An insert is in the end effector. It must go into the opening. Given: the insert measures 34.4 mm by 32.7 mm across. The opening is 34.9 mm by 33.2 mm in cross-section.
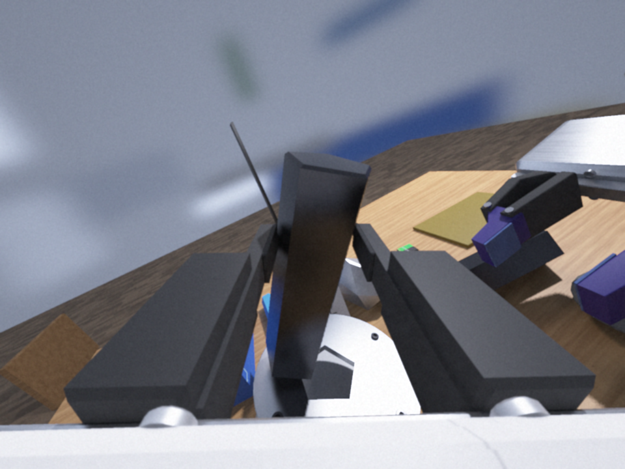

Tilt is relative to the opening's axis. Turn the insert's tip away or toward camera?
toward
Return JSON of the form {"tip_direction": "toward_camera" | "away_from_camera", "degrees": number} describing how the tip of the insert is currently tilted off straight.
{"tip_direction": "away_from_camera", "degrees": 5}
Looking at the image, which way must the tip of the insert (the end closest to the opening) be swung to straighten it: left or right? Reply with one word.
right
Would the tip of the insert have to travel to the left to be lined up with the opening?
no
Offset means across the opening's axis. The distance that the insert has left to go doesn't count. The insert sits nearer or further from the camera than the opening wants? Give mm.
Further, 7.5 mm.
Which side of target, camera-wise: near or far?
Far.
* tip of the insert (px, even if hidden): [292, 353]
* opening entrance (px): [327, 371]
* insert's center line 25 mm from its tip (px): [298, 325]
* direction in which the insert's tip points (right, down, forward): [-0.16, 0.87, 0.47]
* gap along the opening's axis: 5.8 mm
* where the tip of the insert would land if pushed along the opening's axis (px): [293, 360]
